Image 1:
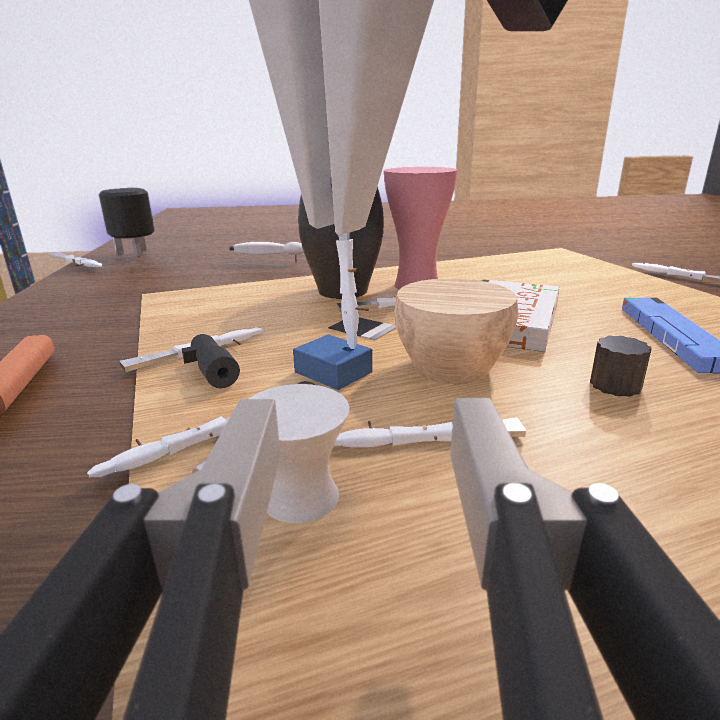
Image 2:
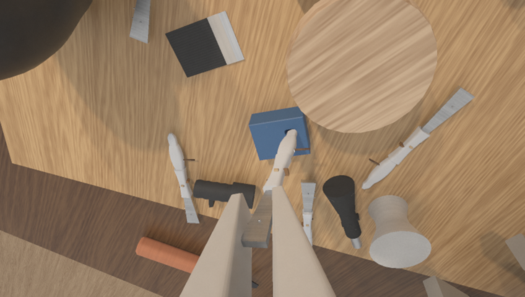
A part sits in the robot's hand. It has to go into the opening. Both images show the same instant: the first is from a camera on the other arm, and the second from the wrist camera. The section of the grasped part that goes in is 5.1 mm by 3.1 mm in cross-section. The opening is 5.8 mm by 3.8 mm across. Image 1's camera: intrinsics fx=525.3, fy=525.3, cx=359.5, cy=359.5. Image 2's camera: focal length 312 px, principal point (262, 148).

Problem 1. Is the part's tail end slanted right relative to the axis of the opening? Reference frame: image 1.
no
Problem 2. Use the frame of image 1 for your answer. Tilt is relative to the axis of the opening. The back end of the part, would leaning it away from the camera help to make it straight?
No
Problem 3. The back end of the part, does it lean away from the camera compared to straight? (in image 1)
Yes
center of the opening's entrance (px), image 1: (347, 349)
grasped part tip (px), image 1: (352, 348)
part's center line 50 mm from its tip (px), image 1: (344, 244)
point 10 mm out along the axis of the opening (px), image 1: (347, 330)
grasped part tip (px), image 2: (293, 130)
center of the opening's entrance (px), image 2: (290, 132)
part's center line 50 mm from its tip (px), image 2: (272, 188)
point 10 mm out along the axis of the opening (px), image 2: (289, 142)
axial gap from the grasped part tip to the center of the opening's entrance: 0.5 mm
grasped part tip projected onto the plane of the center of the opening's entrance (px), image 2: (293, 129)
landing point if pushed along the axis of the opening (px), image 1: (352, 349)
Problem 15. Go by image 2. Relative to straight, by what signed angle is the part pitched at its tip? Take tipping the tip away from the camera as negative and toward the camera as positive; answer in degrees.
-2°
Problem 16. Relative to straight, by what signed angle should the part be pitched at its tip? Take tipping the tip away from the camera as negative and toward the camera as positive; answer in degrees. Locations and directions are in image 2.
+2°
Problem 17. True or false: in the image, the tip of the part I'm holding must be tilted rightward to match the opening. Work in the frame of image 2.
False
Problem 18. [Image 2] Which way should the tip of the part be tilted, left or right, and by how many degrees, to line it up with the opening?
Left, 8 degrees
